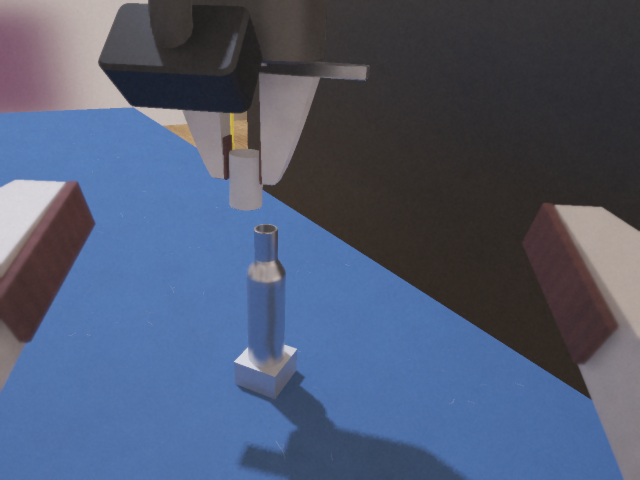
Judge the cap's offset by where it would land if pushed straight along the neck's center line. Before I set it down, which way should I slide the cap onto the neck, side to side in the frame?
Right

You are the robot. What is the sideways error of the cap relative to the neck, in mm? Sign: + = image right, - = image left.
-11.0 mm

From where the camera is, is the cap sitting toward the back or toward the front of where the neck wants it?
back

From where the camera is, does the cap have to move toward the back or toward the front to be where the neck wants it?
front

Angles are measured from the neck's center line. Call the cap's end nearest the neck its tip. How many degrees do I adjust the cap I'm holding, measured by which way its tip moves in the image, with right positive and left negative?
2°
